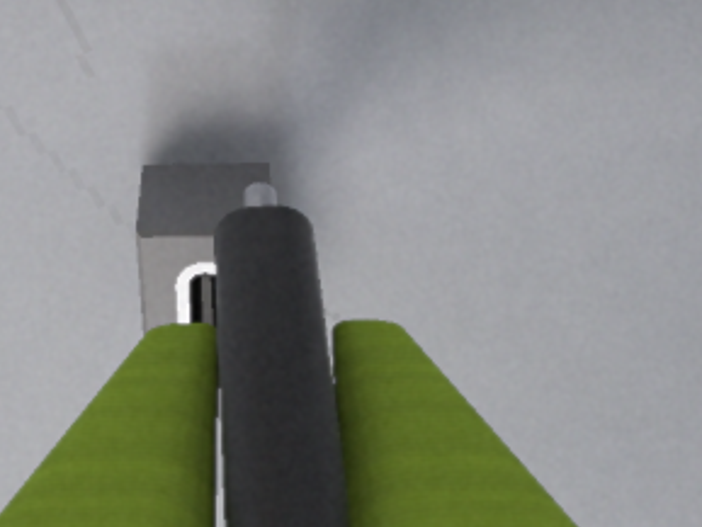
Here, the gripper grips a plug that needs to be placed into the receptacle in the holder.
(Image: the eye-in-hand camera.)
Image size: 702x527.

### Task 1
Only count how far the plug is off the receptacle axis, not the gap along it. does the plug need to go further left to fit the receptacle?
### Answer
yes
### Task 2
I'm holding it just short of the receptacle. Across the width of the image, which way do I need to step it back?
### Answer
To the left.
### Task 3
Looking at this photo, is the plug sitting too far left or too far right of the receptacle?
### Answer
It's sitting too far right.
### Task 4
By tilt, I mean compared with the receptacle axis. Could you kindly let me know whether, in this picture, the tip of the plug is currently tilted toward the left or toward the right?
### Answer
The tip is tilted toward the left.
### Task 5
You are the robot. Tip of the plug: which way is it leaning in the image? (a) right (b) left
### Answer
b
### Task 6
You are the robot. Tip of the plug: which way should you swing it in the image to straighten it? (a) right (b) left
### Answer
a
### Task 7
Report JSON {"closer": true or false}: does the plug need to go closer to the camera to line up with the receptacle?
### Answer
{"closer": false}
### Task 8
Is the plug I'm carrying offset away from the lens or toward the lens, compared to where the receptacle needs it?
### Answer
It's offset toward the lens.
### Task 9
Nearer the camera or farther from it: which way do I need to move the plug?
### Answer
Farther from it.
